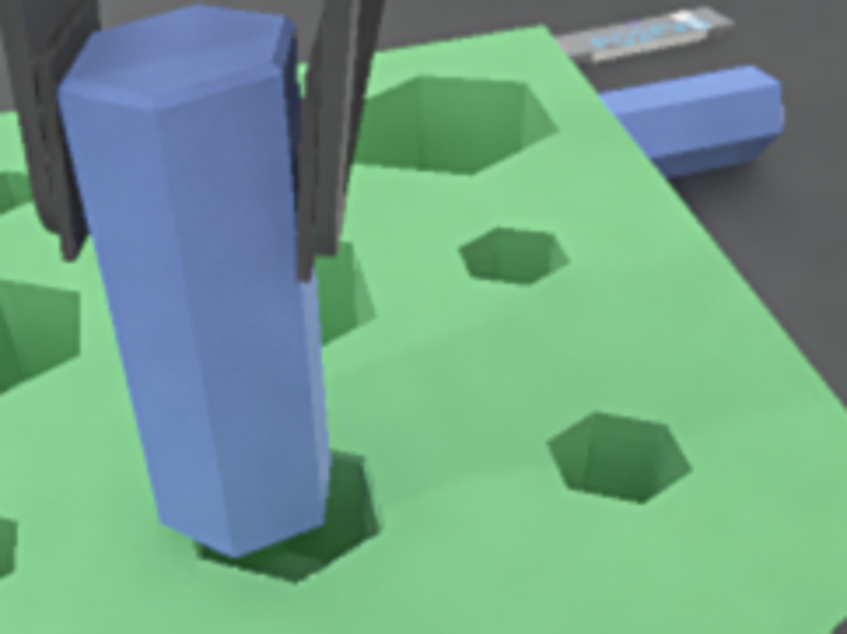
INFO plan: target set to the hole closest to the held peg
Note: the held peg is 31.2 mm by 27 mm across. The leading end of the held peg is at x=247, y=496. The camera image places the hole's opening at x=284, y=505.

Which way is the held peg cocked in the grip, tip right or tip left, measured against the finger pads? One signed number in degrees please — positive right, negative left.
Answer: 7
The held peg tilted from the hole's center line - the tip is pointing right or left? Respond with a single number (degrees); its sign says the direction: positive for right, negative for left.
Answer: 0
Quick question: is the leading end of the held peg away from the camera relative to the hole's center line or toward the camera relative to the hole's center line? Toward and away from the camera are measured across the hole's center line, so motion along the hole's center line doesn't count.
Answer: away
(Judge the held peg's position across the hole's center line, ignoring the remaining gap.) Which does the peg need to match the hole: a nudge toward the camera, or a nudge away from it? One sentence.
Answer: It needs a nudge toward the camera.
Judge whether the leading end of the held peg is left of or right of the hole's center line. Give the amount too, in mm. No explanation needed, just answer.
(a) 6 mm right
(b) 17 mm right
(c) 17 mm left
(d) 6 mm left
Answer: d
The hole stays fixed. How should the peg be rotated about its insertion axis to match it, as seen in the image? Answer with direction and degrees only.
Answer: counterclockwise 13 degrees
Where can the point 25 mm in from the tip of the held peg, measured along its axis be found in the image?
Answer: x=228, y=375
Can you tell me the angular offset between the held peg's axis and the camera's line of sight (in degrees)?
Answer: 48 degrees
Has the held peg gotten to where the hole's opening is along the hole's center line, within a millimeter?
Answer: yes
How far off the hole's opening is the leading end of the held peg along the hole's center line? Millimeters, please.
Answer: 1 mm
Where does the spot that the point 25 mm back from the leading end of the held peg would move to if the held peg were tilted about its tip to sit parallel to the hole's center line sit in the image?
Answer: x=229, y=378
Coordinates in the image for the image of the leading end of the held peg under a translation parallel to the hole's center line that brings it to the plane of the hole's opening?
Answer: x=247, y=498
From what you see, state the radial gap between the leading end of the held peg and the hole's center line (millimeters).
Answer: 7 mm
